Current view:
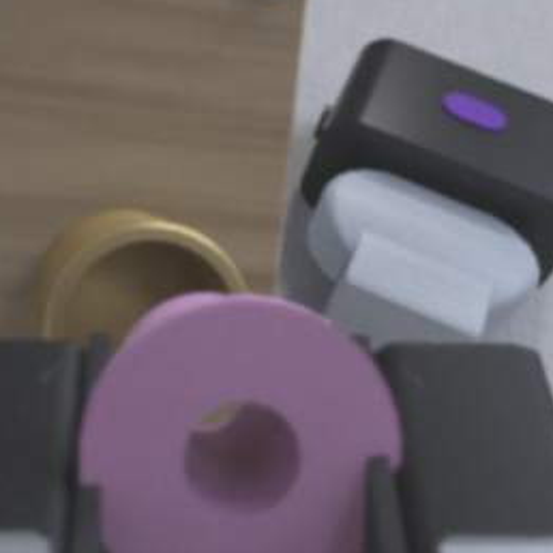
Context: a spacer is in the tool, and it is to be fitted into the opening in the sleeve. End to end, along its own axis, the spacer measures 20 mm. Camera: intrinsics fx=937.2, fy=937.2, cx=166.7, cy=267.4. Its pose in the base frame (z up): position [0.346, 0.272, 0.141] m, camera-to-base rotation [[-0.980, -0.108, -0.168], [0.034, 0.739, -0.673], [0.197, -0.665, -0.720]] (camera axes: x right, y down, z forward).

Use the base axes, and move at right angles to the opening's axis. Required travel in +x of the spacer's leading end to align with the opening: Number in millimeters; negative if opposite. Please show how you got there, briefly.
Move right ≈ -0.1 mm, along [-0.99, -0.11, 0.07]
Move down in the image ≈ -0.1 mm, along [-0.13, 0.65, -0.75]
x: -0.1 × -0.99 + -0.1 × -0.13 = 0.1 mm
=> +0.1
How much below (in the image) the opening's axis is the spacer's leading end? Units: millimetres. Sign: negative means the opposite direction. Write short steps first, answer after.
Leading end at (203, 383), opening at (151, 328)
Gap along the axis ≈ 26.0 mm
Pushed straight in, it lands at (151, 328)
Its miss has a component of 0.9 px down in the image
Scale that way ≈ 8.56 px/mm
Offset = 0.9 / 8.56 = 0.1 mm
=> +0.1
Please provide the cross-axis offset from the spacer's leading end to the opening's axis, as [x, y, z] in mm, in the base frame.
[0.1, -0.1, 0.1]
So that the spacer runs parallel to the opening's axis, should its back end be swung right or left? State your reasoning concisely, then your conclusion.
Leading end at (203, 383)
20 mm back along its center line: (241, 458)
If it were straight, that would be at (272, 454)
The difference has a component of 30.3 px left
At about 14.38 px/mm, that's 30.3 / 14.38 = 2.1 mm
Its back end leans asin(2.1 / 20) = 6° that way, so its leading end points right
=> right
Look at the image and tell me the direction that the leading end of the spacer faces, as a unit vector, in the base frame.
[-0.07, -0.76, -0.64]
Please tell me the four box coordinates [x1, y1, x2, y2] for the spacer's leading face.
[113, 293, 293, 470]
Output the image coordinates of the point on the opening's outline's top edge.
(150, 239)
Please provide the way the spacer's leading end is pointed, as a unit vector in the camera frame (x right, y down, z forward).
[-0.09, -0.13, 0.99]
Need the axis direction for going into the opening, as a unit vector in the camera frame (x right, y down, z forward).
[-0.19, -0.12, 0.97]
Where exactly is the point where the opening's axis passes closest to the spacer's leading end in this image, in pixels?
(203, 382)
